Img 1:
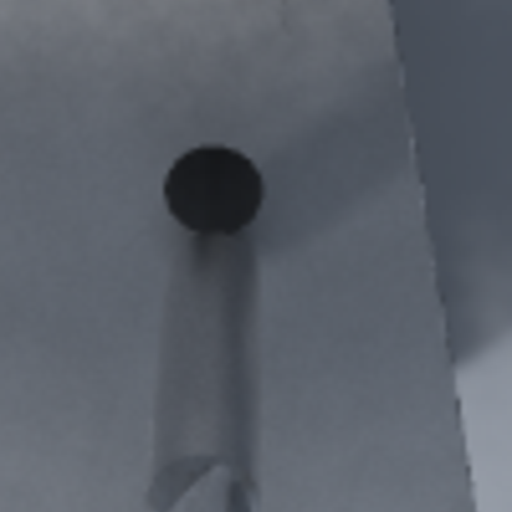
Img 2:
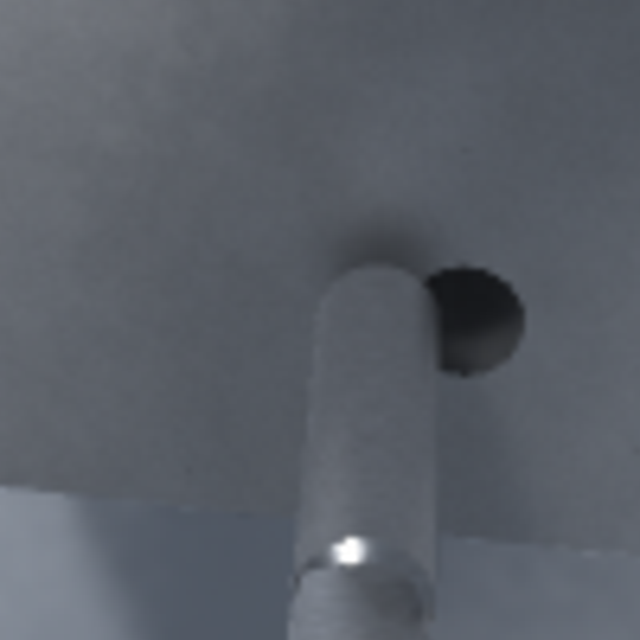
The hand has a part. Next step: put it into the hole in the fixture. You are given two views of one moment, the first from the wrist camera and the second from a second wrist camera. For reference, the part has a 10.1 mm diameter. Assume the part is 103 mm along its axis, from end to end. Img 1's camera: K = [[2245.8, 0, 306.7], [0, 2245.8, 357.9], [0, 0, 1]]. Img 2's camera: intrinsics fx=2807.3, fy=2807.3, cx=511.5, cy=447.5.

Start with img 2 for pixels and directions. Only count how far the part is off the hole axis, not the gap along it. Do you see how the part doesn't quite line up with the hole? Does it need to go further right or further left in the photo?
It needs to go further right.
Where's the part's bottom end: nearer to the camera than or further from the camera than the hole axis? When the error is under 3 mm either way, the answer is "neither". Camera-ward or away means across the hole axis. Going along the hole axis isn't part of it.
neither
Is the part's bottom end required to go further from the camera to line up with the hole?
yes
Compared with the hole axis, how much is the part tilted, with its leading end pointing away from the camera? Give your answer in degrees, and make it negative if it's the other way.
0
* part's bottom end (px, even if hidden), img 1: [212, 271]
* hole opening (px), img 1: [213, 191]
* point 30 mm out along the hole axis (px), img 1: [208, 325]
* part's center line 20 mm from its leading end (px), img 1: [209, 364]
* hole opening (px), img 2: [464, 322]
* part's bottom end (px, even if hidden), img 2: [379, 314]
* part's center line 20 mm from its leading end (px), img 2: [373, 429]
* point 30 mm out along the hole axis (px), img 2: [465, 497]
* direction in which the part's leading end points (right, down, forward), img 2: [-0.02, -0.48, 0.88]
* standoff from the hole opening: 3.8 mm
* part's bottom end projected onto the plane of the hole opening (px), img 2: [380, 295]
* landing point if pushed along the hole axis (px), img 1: [213, 256]
